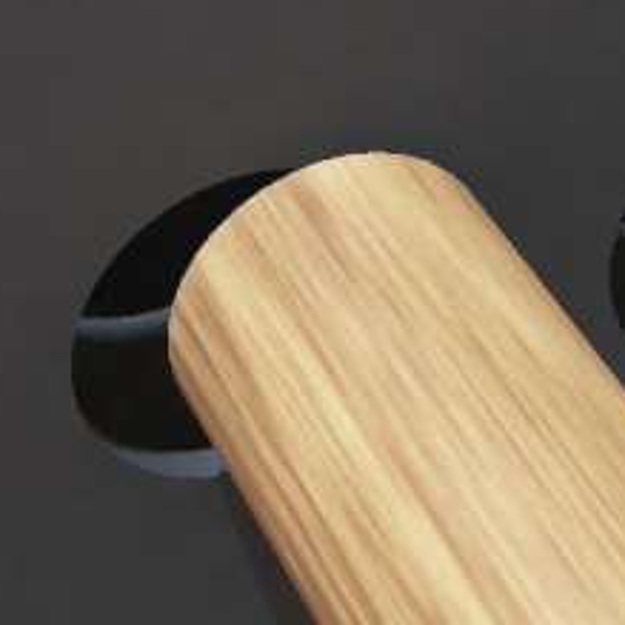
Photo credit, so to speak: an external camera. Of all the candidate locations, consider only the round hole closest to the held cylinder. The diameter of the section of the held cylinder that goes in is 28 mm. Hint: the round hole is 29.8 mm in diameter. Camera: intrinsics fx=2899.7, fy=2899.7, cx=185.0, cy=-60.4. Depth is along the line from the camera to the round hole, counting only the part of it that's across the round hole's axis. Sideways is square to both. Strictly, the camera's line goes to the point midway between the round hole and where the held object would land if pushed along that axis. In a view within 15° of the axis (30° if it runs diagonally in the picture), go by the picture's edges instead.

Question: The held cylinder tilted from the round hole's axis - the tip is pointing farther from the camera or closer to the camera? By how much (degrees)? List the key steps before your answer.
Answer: Tip at [322, 286]
30 mm back along its center line: [487, 528]
If it were straight, that would be at [491, 520]
The difference has a component of 4.0 px farther from the camera
At about 9.35 px/mm, that's 4.0 / 9.35 = 0.4 mm
Its back end leans asin(0.4 / 30) = 1° that way, so its tip points closer to the camera
Answer: 1 degree closer

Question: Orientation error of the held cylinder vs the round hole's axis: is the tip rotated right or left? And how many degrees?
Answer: 1 degree right

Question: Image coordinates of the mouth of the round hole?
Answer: [246, 327]

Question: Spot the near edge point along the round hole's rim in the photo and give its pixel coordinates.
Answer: [164, 211]

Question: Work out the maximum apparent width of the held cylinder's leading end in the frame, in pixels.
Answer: 298

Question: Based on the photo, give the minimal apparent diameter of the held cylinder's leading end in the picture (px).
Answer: 214

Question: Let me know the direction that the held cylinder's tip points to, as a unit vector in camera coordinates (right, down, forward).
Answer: [-0.36, -0.49, 0.80]

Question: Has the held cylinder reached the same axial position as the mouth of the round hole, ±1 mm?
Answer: yes

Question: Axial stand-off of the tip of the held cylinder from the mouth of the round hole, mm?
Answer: 0.4 mm

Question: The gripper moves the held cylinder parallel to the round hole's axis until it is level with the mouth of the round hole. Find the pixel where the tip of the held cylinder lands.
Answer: [320, 282]
